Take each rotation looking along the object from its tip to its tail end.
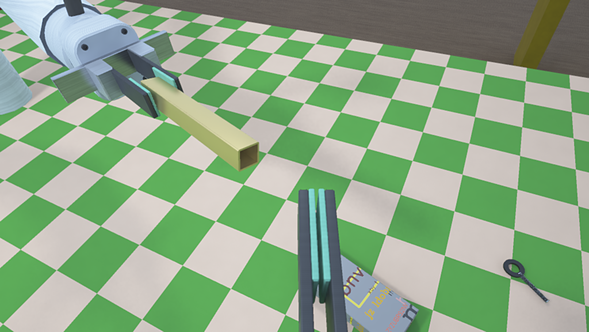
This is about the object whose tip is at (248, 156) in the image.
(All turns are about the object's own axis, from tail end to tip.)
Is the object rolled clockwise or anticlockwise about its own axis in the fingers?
Clockwise
